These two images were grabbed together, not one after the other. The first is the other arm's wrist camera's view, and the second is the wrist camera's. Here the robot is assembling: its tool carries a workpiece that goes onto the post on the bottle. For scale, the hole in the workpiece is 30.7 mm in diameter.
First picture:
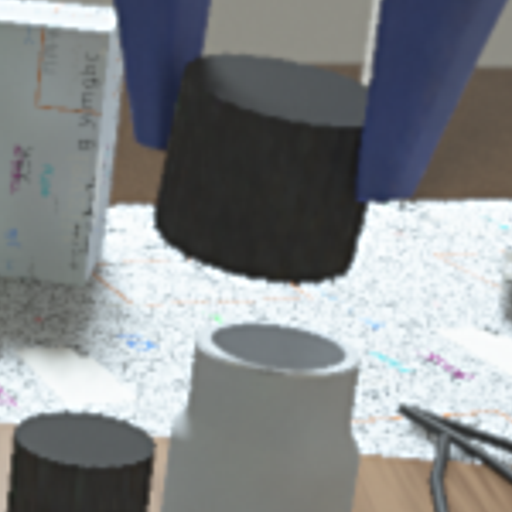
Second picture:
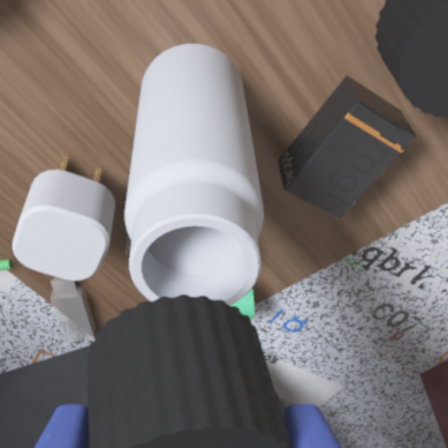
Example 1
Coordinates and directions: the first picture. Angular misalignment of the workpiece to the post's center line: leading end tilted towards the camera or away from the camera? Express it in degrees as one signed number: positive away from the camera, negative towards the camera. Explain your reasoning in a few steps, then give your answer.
If it were straight, the workpiece would be seen about 75° from end-on
It's seen about 69° from end-on
Its back end leans 75 - 69 = 6° towards the camera, so its leading end points away from the camera
Answer: 6

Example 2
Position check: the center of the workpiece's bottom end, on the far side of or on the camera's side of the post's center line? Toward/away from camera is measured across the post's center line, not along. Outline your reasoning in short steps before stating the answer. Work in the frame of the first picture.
The first picture: leading end at (251, 240), post at (278, 345)
The second picture: leading end at (174, 354), post at (195, 269)
Let g be the gap along the axis, d the offset away from the first picture's camera, and s the offset to the right in the first picture
s ≈ -7.1 mm
In the first picture it looks 17.8 mm out along the axis: 0.95 g + 0.32 d = 17.8
In the second picture it looks 17.9 mm out along the axis: 0.66 g - 0.67 d - 0.35 s = 17.9
Solving: g = 19.9 mm, d = -3.4 mm
Answer: camera's side

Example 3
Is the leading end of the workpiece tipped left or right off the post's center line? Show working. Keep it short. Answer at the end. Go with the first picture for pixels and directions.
Leading end at (251, 240)
20 mm back along its center line: (277, 135)
If it were straight, that would be at (266, 130)
The difference has a component of 11.8 px right
At about 5.86 px/mm, that's 11.8 / 5.86 = 2.0 mm
Its back end leans asin(2.0 / 20) = 6° that way, so its leading end points left
Answer: left
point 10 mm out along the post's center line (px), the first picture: (285, 293)
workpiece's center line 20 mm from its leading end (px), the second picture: (187, 440)
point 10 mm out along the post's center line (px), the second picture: (195, 299)
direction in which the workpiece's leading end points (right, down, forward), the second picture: [-0.14, -0.67, 0.73]
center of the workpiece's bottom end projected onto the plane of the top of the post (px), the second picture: (175, 289)
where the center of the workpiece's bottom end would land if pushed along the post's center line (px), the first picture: (237, 346)

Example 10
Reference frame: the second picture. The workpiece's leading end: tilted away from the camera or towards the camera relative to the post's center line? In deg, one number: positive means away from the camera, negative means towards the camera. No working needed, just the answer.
-3

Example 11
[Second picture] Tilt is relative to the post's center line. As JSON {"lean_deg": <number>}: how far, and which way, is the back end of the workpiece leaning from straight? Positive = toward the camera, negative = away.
{"lean_deg": -3}
